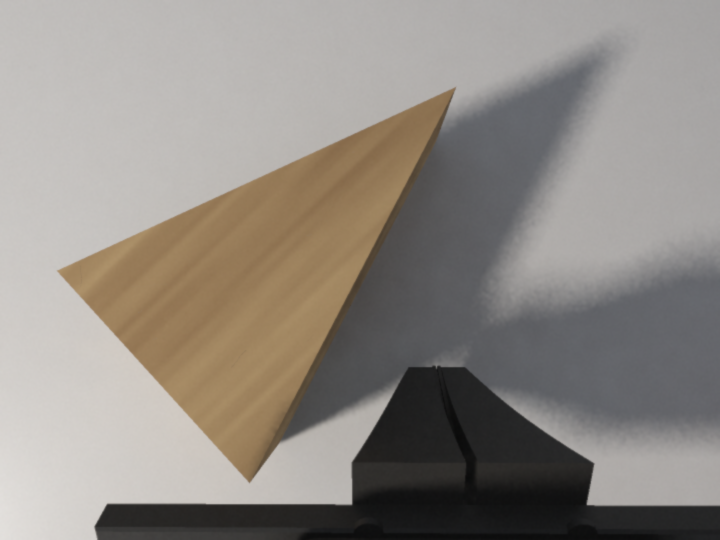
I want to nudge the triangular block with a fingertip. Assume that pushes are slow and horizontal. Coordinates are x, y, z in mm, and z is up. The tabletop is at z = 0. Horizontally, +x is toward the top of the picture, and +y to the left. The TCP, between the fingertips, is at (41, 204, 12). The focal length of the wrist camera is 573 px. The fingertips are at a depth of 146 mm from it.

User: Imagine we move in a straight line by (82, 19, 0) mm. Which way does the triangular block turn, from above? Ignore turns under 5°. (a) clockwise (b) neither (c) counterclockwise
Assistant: c

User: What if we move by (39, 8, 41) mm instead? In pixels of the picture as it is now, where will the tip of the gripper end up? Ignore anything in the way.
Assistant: (415, 204)

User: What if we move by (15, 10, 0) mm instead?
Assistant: (394, 332)
